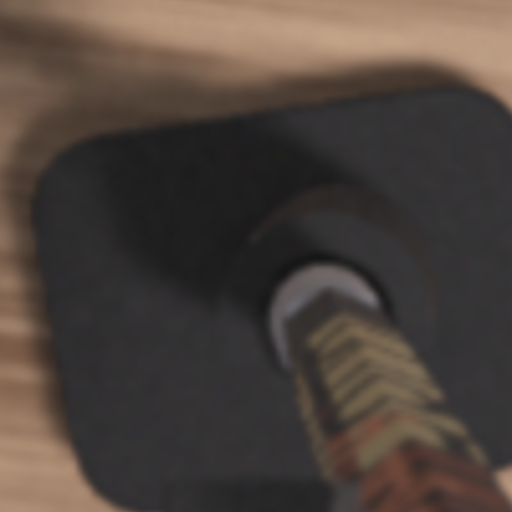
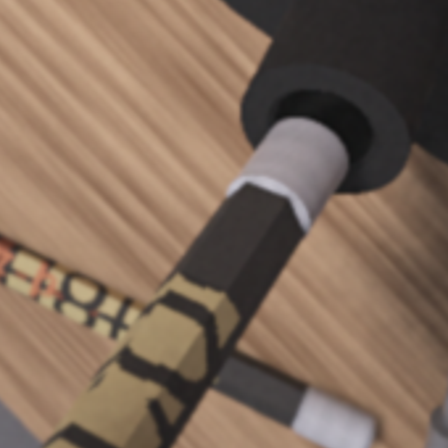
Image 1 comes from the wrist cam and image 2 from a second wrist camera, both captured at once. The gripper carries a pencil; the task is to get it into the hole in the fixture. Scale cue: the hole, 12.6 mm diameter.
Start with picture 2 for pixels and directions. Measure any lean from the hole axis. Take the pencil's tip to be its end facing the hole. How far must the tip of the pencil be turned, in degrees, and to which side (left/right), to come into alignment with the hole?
7 degrees, left

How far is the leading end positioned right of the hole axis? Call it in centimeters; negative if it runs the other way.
-0.04

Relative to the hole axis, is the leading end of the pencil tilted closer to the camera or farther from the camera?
Farther

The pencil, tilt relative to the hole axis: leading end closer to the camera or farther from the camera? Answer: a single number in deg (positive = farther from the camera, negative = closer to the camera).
4
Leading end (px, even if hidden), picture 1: (323, 317)
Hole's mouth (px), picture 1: (324, 321)
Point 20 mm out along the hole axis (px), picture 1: (311, 353)
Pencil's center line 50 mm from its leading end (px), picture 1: (370, 414)
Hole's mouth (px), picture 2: (321, 131)
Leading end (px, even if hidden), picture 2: (309, 149)
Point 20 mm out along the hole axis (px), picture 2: (275, 239)
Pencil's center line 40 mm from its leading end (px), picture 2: (167, 358)
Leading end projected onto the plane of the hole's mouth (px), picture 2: (316, 133)
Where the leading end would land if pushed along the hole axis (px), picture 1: (325, 313)
